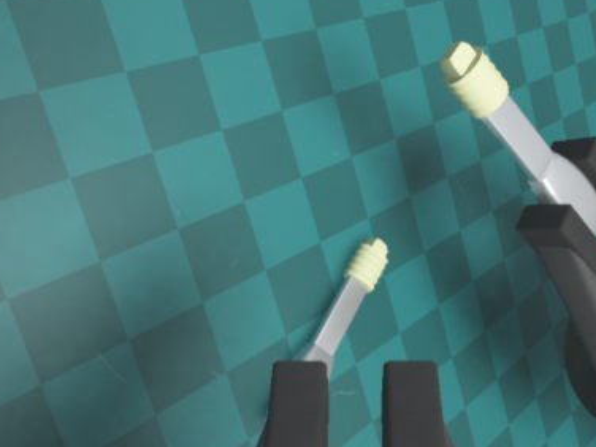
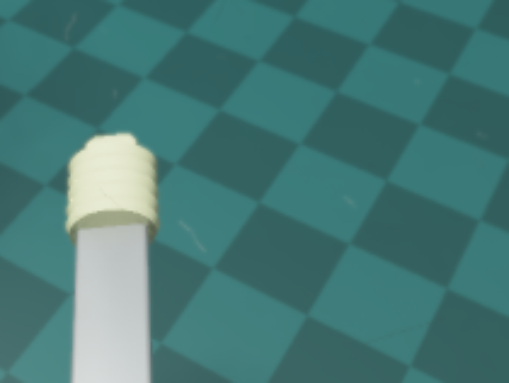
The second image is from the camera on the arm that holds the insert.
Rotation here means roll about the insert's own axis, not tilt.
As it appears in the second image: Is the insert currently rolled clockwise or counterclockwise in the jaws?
Counterclockwise

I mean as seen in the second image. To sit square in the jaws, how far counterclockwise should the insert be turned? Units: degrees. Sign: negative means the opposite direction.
-8
